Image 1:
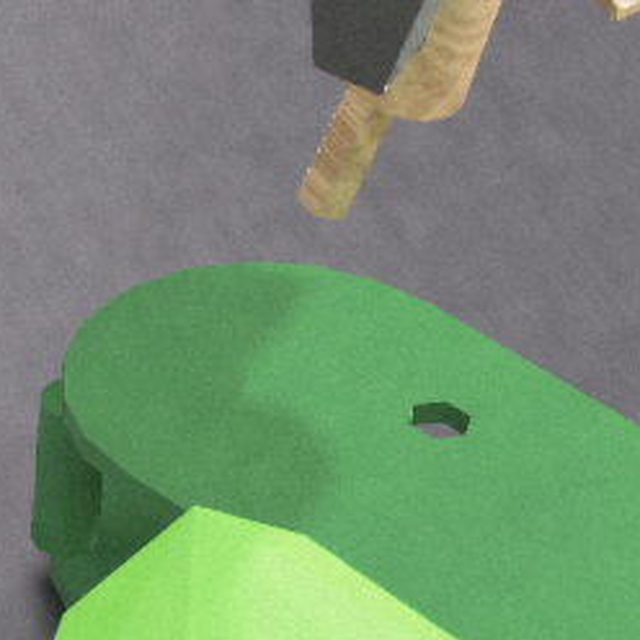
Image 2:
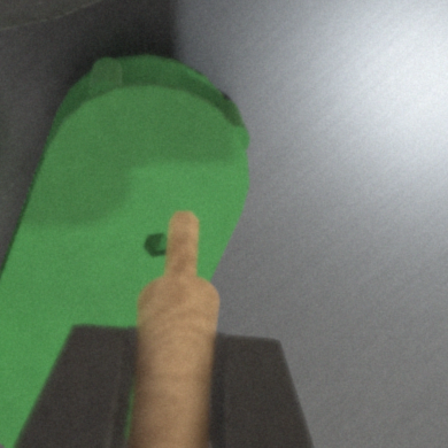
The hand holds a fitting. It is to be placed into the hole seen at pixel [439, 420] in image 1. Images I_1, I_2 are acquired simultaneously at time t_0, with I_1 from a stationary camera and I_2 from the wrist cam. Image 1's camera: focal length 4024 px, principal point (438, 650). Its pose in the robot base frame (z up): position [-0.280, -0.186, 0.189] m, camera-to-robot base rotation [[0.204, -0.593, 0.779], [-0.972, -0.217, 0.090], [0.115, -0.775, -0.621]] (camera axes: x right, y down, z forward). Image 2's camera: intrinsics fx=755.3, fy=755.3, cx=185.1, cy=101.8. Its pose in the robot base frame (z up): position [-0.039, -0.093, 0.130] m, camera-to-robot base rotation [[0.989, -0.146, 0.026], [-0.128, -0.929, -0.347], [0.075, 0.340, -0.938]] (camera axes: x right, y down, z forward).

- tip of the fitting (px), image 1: (323, 199)
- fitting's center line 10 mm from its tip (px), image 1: (369, 103)
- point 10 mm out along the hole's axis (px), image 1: (455, 305)
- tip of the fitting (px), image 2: (184, 220)
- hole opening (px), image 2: (157, 245)
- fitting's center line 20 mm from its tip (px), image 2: (175, 340)
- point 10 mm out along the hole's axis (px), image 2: (160, 279)
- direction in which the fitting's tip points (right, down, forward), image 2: [0.05, -0.60, 0.80]
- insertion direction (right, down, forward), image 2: [-0.07, -0.34, 0.94]
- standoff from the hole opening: 13.2 mm
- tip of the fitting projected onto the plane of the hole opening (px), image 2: (178, 179)
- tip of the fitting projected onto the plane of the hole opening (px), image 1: (305, 351)

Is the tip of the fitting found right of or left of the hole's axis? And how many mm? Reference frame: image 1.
10.3 mm left

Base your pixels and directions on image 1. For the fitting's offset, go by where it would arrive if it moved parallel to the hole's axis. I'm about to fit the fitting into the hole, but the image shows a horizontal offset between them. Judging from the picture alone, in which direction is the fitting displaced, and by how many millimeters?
Left, 10.3 mm.

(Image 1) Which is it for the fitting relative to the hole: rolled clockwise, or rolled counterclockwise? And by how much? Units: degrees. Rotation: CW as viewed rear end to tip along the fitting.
2° clockwise

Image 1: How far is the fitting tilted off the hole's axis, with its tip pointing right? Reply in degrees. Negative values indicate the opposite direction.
-14

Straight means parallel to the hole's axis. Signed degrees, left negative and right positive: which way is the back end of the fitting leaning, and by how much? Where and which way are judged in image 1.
+14°

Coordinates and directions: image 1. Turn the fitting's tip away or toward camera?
toward

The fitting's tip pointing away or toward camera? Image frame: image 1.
away

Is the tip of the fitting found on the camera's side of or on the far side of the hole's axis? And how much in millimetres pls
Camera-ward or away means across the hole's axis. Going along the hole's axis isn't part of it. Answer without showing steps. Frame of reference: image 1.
6.5 mm to the far side

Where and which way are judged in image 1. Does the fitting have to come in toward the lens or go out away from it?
in

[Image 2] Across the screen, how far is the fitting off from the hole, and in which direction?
4.5 mm to the right

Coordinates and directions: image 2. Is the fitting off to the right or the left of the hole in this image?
The right
